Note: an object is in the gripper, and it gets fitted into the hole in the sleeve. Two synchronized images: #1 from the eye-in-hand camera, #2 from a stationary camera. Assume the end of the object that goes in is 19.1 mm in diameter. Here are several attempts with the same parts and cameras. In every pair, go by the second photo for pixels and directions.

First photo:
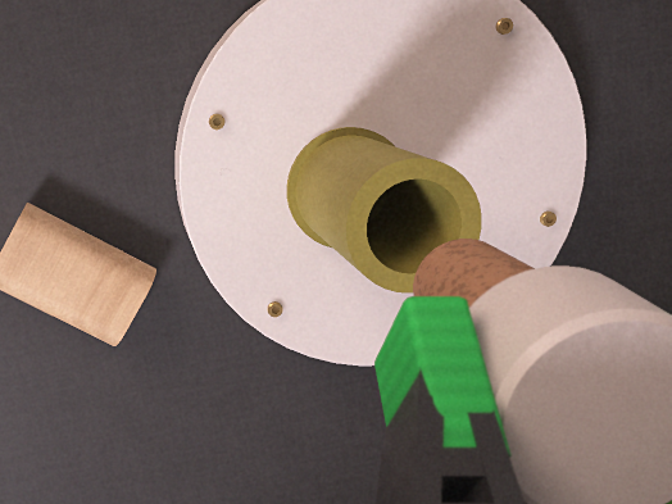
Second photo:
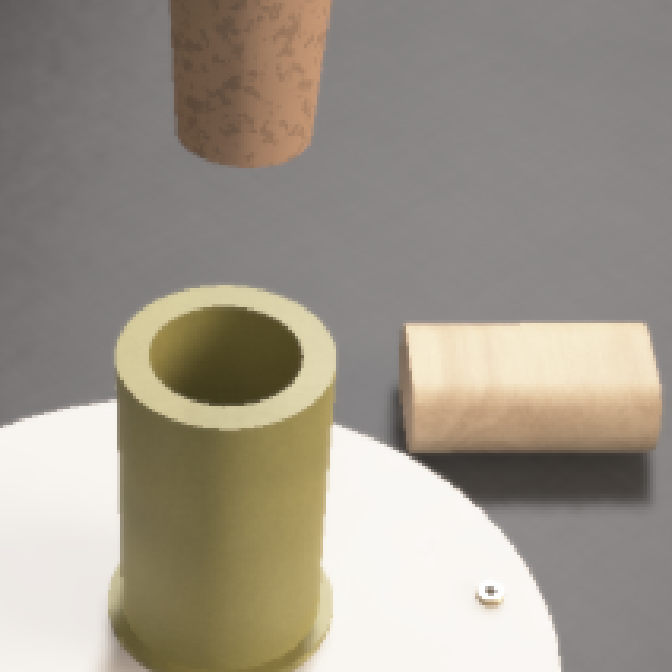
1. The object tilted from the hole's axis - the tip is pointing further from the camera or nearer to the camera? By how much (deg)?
nearer, 4 degrees
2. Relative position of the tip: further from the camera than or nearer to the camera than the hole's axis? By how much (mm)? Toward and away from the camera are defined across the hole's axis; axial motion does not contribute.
further, 4.5 mm
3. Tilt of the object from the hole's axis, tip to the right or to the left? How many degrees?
left, 1 degree

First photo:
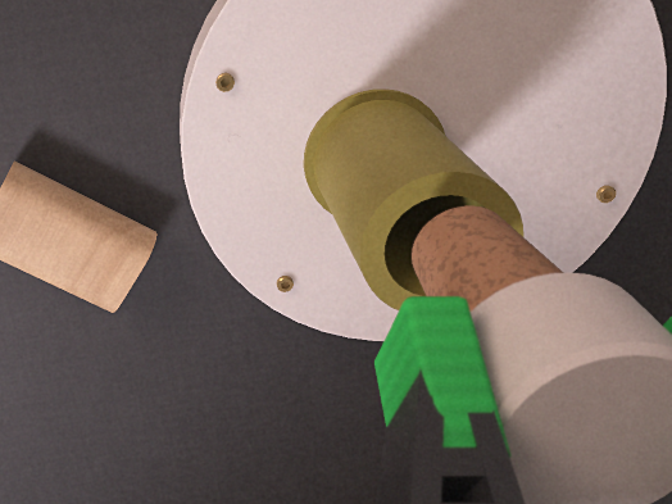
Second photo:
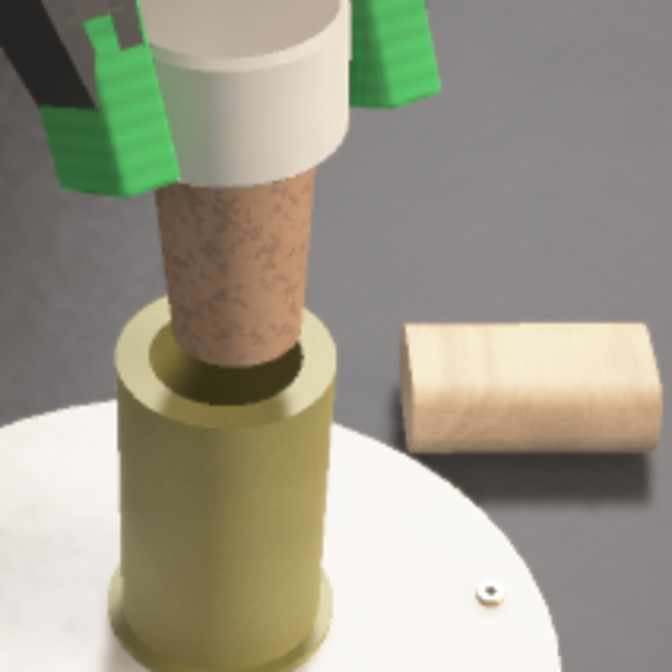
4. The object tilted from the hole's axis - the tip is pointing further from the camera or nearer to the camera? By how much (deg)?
nearer, 2 degrees
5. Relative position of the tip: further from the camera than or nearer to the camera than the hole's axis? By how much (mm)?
nearer, 2.9 mm
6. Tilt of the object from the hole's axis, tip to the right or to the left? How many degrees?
right, 2 degrees

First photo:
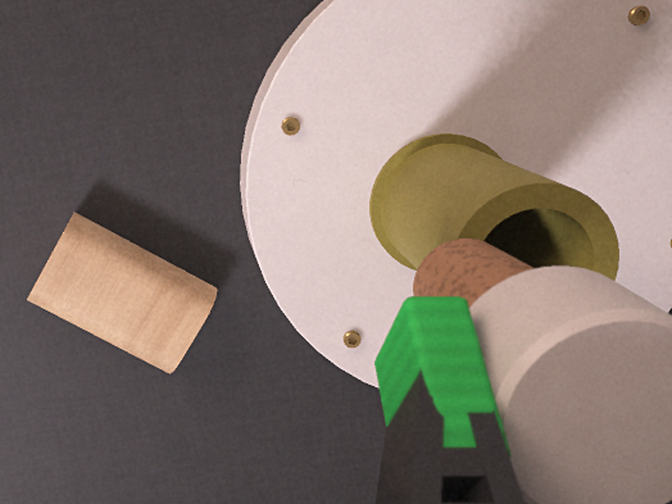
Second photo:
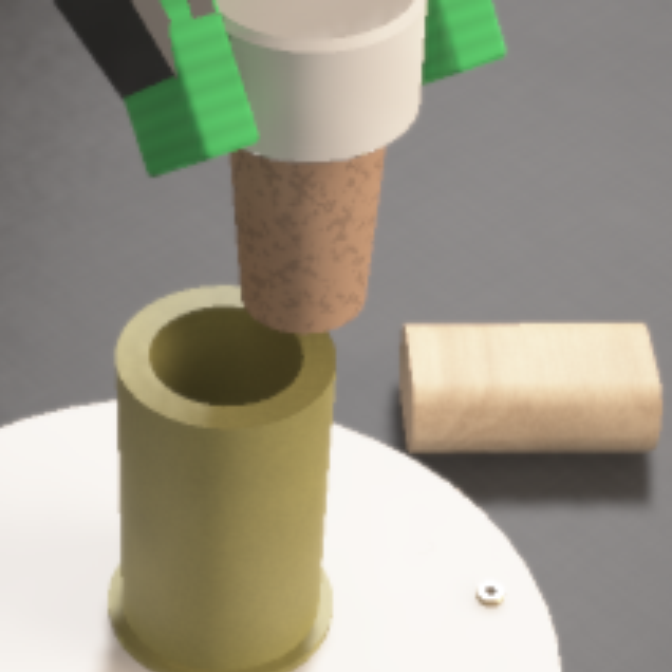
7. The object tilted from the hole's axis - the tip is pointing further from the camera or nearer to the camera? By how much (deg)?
nearer, 1 degree
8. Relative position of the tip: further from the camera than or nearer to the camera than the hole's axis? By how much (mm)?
further, 9.3 mm
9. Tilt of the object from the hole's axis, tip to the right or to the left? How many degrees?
right, 1 degree

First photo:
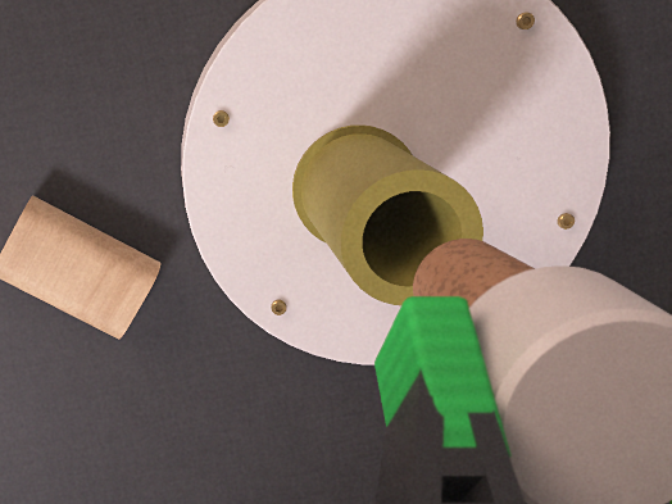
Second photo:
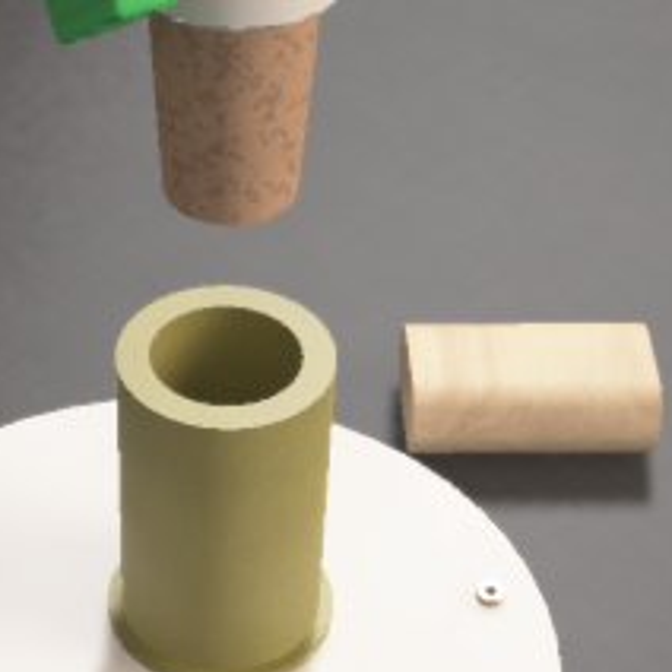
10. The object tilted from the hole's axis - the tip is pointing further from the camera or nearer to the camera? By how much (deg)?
0 degrees
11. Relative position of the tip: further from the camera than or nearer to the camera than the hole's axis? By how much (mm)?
0.0 mm
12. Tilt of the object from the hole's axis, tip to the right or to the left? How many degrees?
0 degrees

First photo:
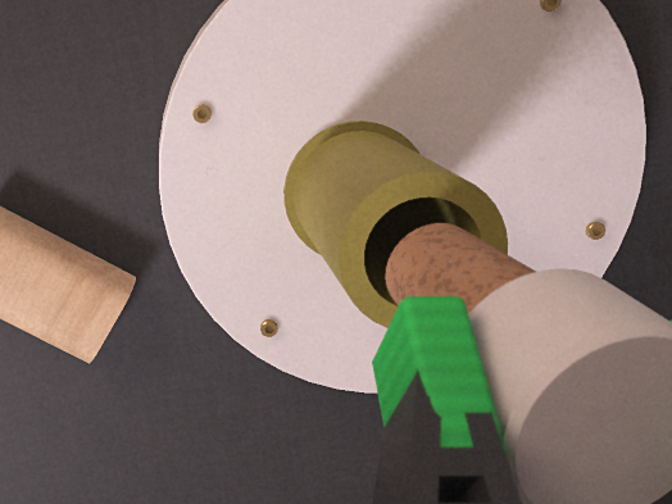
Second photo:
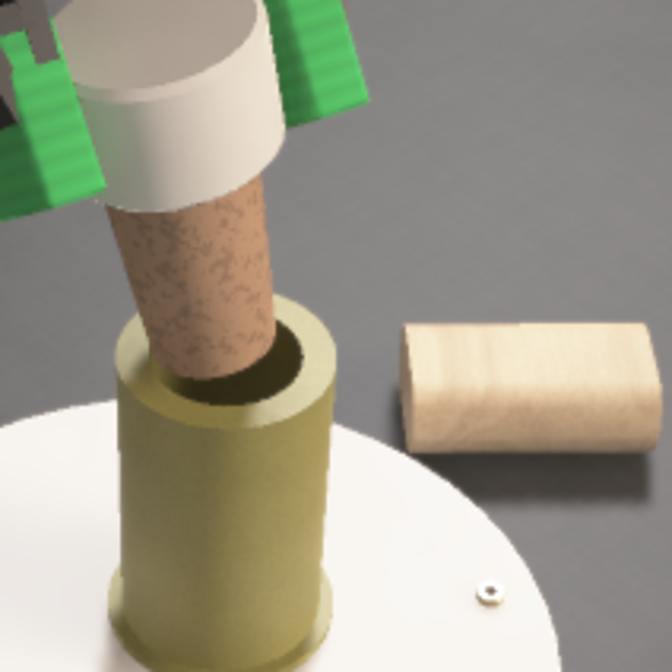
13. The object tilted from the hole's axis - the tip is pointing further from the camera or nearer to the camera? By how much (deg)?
nearer, 1 degree
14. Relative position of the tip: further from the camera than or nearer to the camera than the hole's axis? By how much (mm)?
further, 1.0 mm
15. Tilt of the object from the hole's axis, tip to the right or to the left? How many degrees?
right, 10 degrees

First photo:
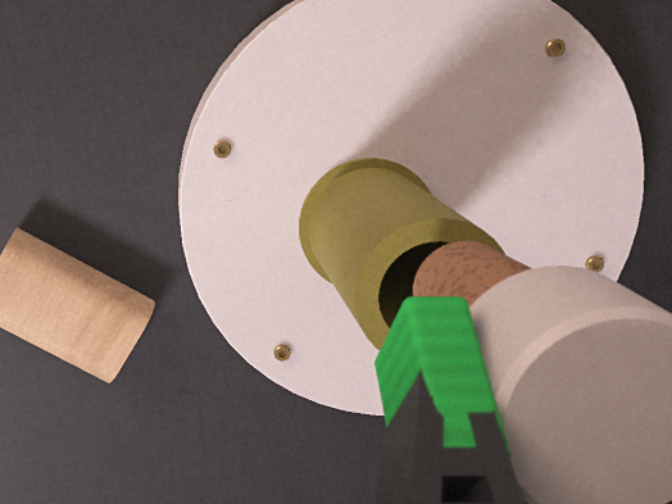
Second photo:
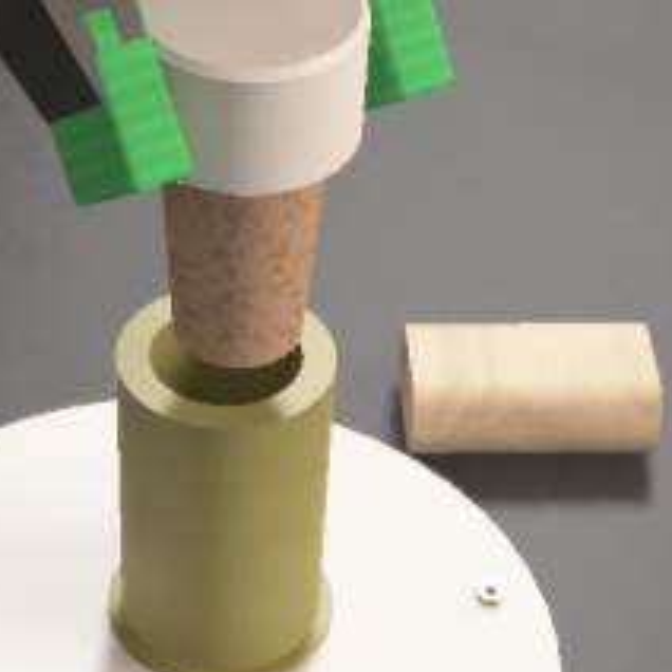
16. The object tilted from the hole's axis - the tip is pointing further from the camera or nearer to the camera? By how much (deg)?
further, 1 degree
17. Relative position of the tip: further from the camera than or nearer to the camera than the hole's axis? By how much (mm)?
nearer, 4.5 mm
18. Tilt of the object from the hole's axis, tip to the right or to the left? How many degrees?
0 degrees
